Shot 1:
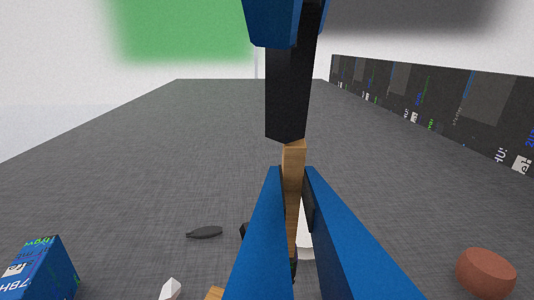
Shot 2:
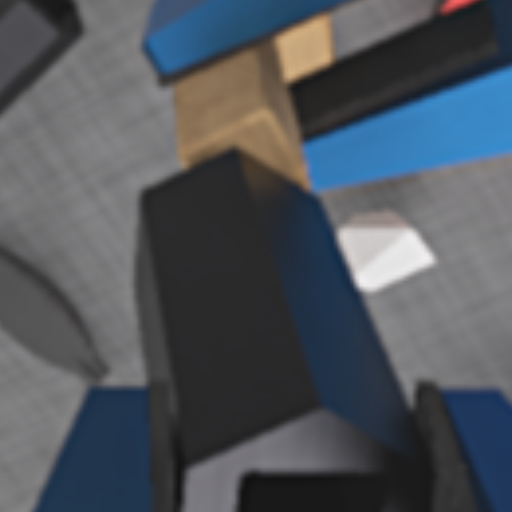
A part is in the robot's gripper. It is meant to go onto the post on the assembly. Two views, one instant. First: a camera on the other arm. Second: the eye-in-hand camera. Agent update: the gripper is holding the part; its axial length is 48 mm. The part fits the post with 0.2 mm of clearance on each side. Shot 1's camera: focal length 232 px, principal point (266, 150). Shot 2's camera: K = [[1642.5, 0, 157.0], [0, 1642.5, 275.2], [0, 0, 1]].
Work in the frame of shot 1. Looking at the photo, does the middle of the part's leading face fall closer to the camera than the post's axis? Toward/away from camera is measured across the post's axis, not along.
no

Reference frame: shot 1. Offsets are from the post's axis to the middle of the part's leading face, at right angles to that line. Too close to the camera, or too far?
Too far.

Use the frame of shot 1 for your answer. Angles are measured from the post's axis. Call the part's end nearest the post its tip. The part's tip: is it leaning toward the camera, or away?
away

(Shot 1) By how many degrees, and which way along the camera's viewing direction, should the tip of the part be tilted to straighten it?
4° toward the camera

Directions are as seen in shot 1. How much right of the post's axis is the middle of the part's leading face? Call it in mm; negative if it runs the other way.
-4.6

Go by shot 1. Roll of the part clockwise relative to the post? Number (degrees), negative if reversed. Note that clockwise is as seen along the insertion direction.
33

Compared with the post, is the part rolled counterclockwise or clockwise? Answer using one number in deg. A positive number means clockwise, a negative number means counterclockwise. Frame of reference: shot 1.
33
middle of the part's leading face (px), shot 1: (284, 131)
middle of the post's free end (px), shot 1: (294, 140)
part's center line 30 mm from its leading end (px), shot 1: (288, 62)
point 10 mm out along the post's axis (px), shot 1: (296, 120)
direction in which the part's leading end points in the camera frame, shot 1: [0.00, 0.78, 0.63]
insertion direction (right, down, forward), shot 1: [0.00, 0.82, 0.57]
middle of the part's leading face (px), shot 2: (225, 240)
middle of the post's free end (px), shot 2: (245, 174)
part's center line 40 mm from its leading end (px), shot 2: (289, 473)
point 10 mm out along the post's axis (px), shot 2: (252, 221)
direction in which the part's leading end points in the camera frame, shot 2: [-0.07, -0.43, 0.90]
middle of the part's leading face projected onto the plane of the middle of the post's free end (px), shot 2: (224, 230)
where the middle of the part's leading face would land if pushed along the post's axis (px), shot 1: (284, 135)

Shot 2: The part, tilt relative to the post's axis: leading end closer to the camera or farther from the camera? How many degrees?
farther, 2 degrees

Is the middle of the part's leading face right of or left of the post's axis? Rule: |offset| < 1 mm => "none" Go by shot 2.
left

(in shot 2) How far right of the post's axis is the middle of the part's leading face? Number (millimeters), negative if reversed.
-2.6
